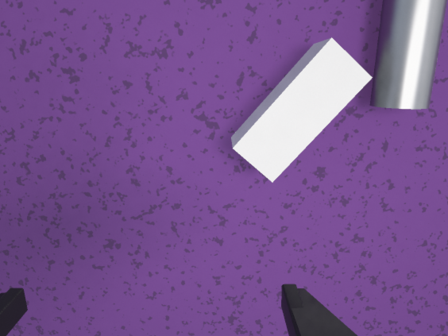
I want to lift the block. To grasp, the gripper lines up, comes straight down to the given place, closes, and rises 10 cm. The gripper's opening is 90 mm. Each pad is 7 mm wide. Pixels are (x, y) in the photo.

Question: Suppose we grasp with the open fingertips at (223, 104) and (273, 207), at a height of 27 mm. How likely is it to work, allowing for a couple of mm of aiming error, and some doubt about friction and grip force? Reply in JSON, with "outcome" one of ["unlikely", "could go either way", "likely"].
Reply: {"outcome": "unlikely"}
